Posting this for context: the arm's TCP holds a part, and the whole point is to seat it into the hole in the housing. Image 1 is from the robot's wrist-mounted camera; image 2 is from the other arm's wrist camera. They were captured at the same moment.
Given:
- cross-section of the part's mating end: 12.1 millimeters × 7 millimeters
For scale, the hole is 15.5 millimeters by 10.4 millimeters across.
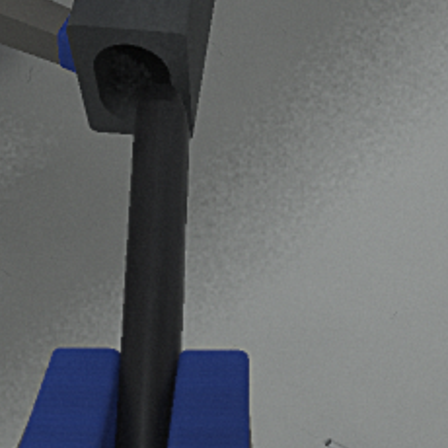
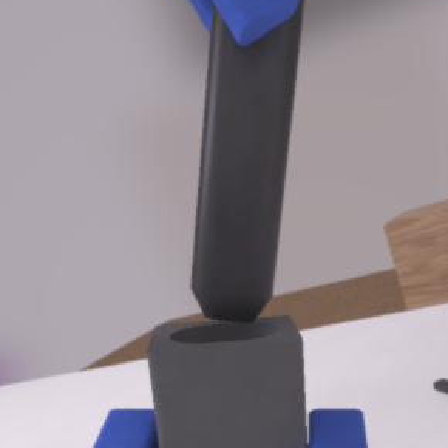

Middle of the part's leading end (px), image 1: (164, 98)
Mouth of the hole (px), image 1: (134, 86)
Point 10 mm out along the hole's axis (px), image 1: (121, 144)
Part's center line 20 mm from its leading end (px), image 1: (157, 234)
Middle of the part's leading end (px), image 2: (229, 319)
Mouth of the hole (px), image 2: (224, 332)
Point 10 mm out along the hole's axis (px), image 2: (218, 261)
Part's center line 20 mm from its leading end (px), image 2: (242, 179)
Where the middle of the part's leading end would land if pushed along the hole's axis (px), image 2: (229, 324)
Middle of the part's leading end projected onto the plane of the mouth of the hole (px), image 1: (164, 93)
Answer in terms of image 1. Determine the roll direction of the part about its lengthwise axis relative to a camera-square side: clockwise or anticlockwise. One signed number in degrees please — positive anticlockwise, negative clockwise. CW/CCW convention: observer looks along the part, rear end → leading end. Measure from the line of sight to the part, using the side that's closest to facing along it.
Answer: 7
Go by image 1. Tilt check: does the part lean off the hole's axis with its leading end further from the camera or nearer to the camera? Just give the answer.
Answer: Nearer
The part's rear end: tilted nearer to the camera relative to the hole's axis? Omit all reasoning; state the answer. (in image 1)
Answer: No
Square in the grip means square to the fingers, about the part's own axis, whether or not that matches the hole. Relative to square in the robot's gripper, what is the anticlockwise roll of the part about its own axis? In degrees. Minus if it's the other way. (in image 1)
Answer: 0
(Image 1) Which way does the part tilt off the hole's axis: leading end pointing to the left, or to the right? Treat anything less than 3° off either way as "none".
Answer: Left
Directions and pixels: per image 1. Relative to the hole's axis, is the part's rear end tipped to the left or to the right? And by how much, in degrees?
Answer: 7° right
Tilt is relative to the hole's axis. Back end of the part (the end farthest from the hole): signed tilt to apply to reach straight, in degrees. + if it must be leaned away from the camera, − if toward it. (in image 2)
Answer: -5°
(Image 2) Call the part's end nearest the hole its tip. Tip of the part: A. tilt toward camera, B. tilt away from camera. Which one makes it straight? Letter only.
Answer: B
